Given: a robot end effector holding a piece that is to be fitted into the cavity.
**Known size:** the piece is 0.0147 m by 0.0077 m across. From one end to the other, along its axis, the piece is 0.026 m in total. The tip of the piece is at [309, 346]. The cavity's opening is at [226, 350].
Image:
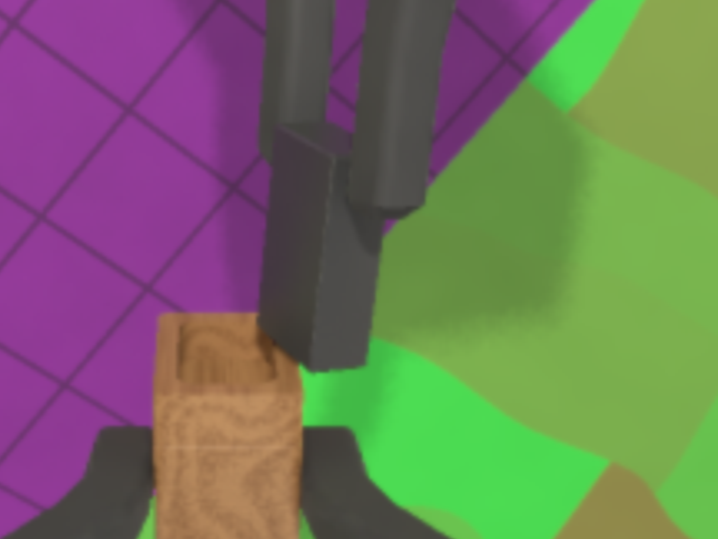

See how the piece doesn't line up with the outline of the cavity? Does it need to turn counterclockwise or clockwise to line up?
clockwise
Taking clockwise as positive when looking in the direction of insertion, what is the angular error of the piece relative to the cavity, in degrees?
-22.7°
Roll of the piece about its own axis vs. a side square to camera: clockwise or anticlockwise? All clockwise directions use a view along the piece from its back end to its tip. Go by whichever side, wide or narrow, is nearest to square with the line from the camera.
Anticlockwise
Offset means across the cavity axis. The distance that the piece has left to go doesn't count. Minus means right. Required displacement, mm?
10.0 mm
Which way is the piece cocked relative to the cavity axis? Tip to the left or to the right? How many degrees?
Left, 4.4°
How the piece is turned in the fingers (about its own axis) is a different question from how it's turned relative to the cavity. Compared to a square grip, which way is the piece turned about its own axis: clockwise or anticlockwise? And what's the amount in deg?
Anticlockwise, 0.1°
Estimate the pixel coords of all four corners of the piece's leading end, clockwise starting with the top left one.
[254, 325], [309, 320], [367, 368], [309, 375]
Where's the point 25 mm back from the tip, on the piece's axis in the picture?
[332, 145]
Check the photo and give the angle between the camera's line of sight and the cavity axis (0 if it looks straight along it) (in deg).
65.9°
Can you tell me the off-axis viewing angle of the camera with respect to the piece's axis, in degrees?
66.6°
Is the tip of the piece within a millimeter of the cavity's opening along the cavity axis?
Yes
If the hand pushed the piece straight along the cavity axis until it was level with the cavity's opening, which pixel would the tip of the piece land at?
[309, 351]
